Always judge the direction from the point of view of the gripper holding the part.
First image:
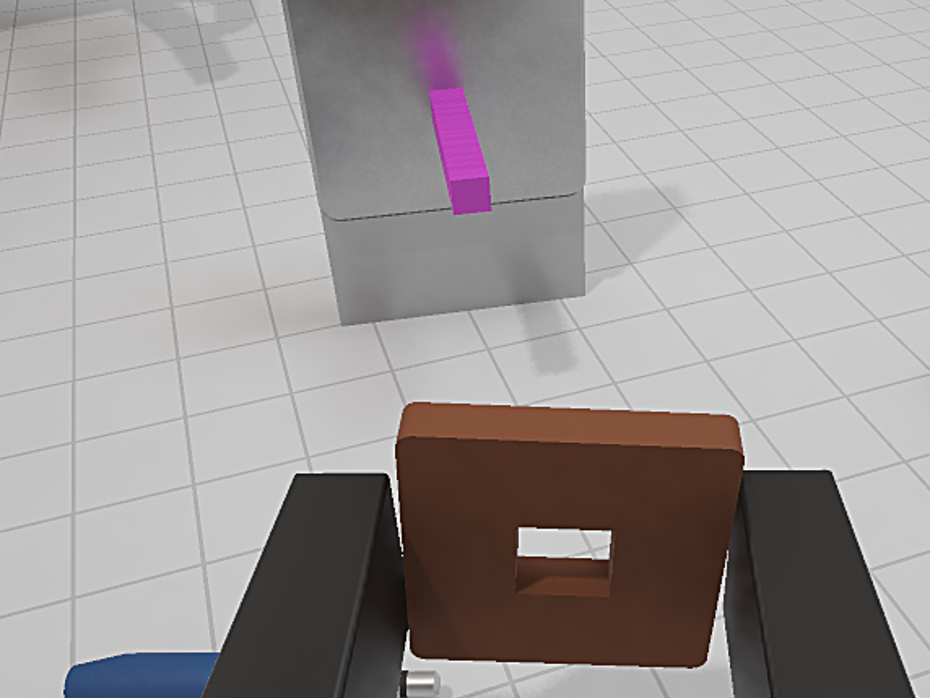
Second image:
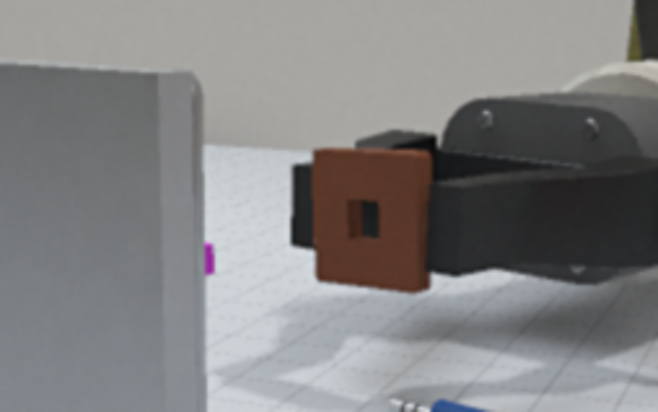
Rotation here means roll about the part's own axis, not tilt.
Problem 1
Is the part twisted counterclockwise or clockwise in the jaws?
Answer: Clockwise
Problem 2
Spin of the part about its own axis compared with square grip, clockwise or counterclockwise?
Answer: Clockwise
